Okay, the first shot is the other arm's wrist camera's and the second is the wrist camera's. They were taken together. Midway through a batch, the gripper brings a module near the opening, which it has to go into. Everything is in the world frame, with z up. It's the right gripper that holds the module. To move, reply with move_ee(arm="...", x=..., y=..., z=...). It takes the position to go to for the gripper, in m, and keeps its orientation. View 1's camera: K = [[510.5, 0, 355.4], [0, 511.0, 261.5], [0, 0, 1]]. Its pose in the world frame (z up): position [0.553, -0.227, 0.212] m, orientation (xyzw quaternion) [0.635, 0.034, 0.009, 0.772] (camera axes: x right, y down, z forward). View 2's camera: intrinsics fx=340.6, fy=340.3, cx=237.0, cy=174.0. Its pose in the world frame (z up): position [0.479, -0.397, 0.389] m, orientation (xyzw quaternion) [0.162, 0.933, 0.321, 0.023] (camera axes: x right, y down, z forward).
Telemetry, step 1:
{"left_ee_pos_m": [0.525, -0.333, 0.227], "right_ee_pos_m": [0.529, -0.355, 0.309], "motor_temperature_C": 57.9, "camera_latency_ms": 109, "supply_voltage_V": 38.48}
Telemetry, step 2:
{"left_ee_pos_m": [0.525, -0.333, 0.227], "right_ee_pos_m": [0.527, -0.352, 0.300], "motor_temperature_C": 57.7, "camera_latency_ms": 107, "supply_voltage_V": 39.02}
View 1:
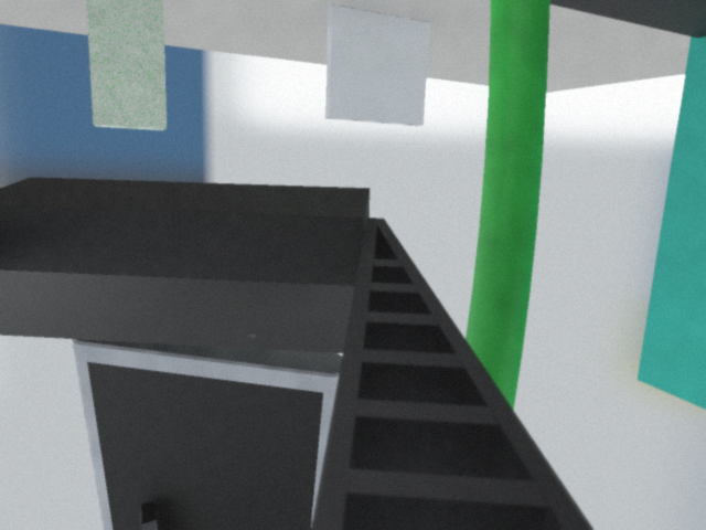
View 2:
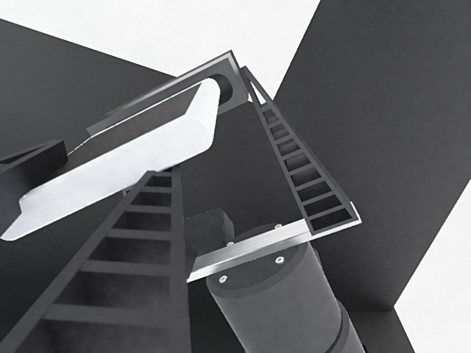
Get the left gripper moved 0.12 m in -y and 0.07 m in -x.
move_ee(arm="left", x=0.455, y=-0.453, z=0.227)
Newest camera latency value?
107 ms
